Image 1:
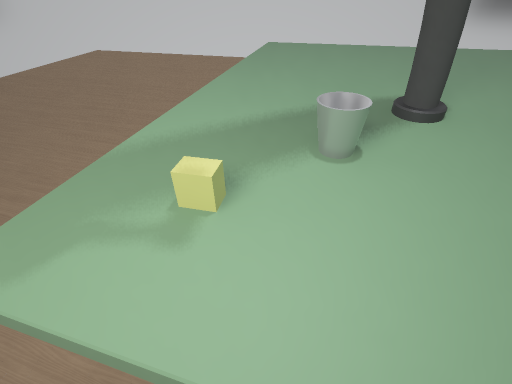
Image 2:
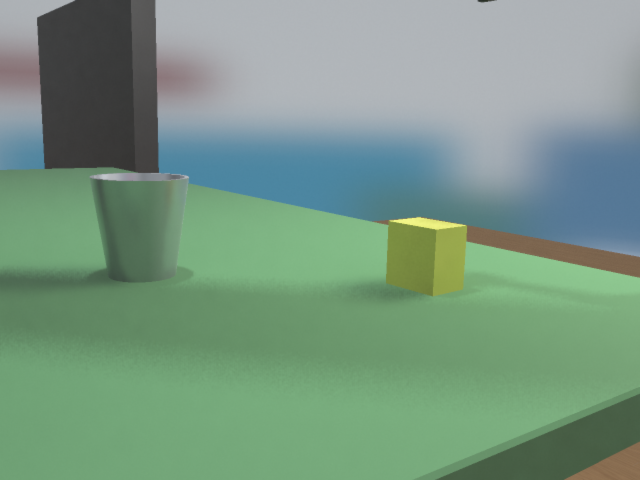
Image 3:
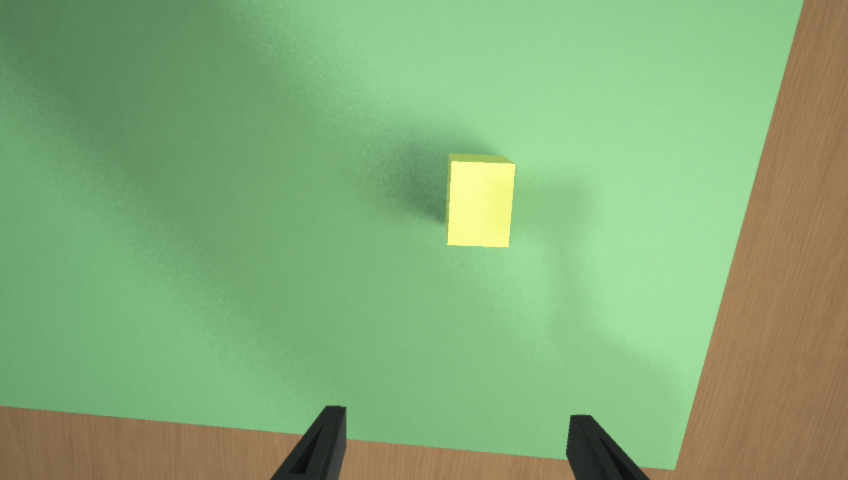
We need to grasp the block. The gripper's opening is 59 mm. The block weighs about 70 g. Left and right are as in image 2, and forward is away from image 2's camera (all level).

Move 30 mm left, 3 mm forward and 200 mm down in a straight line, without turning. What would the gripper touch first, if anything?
The block
